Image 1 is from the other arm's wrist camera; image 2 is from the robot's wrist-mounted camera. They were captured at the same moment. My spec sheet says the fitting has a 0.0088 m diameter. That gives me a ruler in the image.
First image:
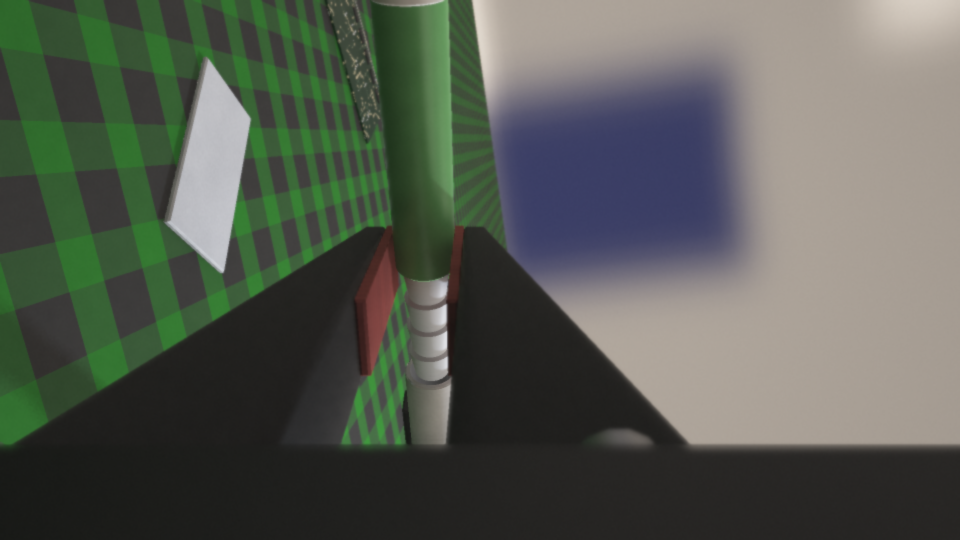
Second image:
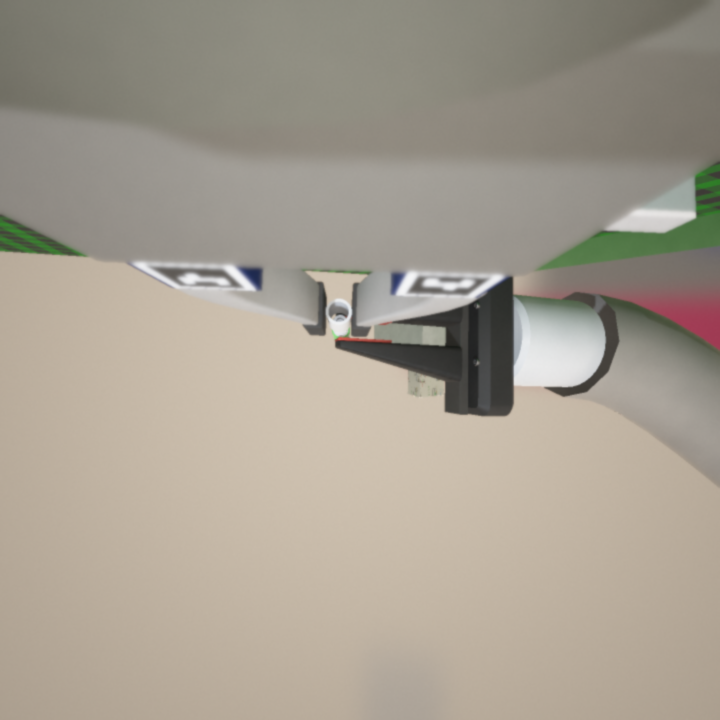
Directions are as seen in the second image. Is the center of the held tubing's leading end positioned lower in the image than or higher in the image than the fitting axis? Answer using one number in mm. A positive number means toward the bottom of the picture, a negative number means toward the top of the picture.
0
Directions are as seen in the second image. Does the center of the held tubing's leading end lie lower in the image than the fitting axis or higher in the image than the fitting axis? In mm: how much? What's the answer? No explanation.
0 mm
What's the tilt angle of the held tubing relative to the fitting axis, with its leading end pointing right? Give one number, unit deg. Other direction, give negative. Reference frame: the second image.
0
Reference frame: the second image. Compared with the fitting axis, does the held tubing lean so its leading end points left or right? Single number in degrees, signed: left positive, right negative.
0
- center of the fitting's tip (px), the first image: (432, 368)
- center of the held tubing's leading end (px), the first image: (432, 368)
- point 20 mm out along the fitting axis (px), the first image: (436, 433)
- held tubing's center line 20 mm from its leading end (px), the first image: (436, 432)
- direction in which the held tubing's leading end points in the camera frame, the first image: [0.00, -0.81, -0.58]
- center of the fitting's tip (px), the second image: (340, 321)
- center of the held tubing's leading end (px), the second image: (339, 321)
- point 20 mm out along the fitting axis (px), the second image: (339, 314)
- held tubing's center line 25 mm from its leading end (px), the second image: (338, 312)
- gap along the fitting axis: 0 mm
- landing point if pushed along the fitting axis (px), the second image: (339, 321)
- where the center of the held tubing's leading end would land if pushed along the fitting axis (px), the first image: (432, 368)
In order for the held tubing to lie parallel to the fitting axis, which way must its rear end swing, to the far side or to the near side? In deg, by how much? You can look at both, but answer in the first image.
0 degrees
